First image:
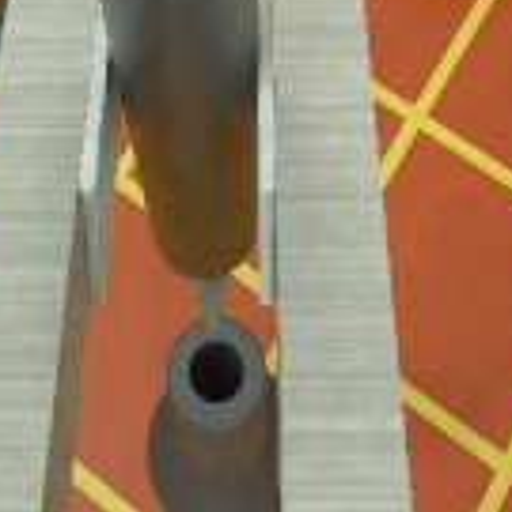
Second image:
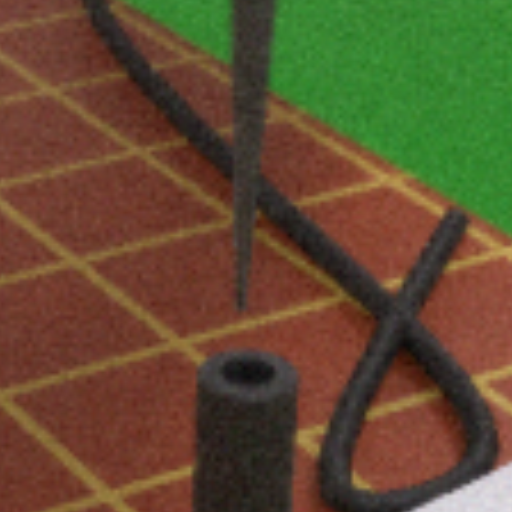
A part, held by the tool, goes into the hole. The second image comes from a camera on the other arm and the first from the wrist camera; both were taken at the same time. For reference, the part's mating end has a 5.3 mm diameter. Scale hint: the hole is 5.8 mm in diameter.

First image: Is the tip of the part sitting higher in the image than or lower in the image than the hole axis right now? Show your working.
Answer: Tip at (216, 330), hole at (216, 371)
Gap along the axis ≈ 8.3 mm
Pushed straight in, it lands at (218, 345)
Its miss has a component of 26.0 px up in the image
Scale that way ≈ 10.95 px/mm
Offset = 26.0 / 10.95 = 2.4 mm
Answer: Higher
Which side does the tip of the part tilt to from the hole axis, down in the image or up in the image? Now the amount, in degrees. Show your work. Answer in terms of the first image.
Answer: Tip at (216, 330)
50 mm back along its center line: (201, 196)
If it were straight, that would be at (201, 196)
The difference has a component of 0.0 px up in the image
At about 14.56 px/mm, that's 0.0 / 14.56 = 0.0 mm
Its upper end leans asin(0.0 / 50) = 0° that way
Answer: 0°
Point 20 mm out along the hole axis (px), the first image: (211, 334)
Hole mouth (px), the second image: (247, 371)
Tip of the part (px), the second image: (240, 309)
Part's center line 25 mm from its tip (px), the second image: (250, 75)
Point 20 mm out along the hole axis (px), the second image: (255, 193)
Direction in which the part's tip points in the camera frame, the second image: [-0.02, 0.88, 0.48]
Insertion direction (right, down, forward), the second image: [-0.02, 0.88, 0.48]
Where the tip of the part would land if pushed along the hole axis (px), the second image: (237, 382)
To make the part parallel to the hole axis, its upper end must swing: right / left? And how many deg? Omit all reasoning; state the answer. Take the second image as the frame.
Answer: 0°
